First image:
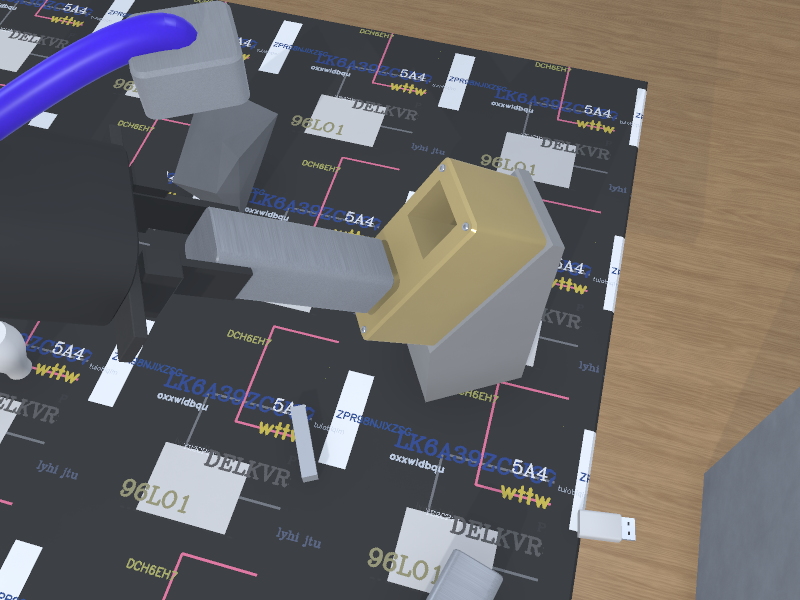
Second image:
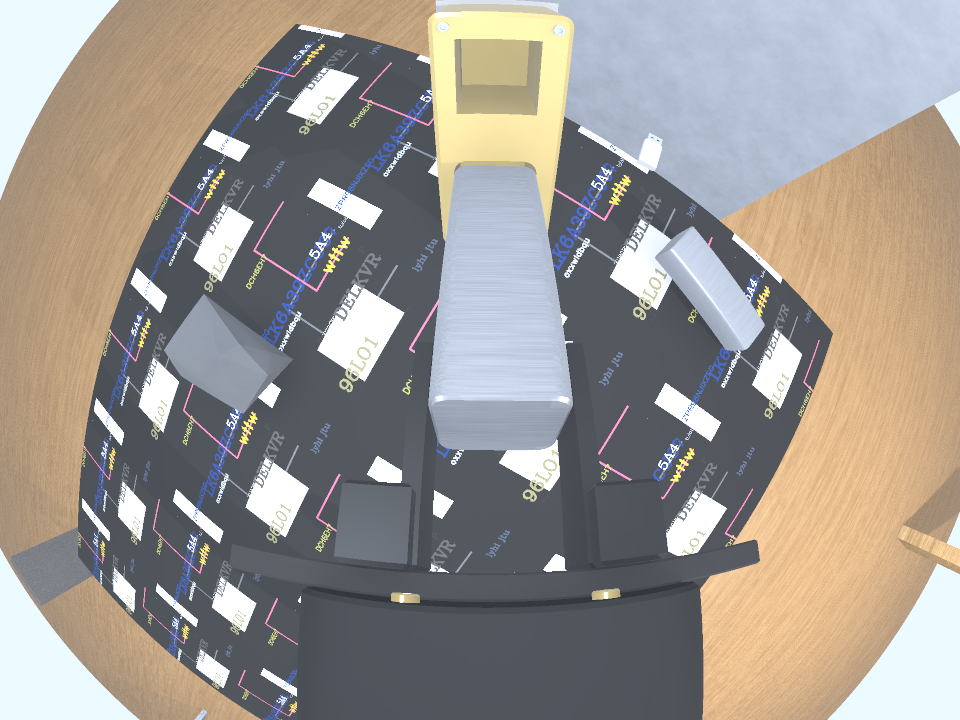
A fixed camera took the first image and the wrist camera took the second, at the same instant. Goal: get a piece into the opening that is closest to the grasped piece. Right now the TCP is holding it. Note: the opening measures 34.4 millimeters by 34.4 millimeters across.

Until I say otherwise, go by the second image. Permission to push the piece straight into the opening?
Yes. It's lined up and straight, so push it straight in.

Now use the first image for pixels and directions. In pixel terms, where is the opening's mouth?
(377, 277)

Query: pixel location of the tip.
(372, 276)

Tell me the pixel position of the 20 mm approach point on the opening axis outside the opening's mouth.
(348, 273)

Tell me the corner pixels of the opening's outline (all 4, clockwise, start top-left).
(385, 235), (402, 285), (369, 318), (354, 270)

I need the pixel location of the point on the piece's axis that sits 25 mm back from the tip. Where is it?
(335, 270)

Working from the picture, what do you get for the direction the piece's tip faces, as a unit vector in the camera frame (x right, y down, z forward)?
[0.79, 0.11, 0.60]

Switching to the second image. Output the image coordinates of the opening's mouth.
(494, 195)

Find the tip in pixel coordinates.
(494, 198)

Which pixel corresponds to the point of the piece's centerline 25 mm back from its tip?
(495, 233)

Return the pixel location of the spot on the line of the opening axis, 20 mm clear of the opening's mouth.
(495, 221)

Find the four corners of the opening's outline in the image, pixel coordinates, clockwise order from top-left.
(453, 160), (537, 162), (530, 226), (456, 225)

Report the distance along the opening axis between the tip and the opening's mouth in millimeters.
3.3 mm

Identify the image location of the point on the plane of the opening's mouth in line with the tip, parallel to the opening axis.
(494, 194)

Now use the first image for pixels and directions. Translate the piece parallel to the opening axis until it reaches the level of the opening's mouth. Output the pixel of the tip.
(377, 277)
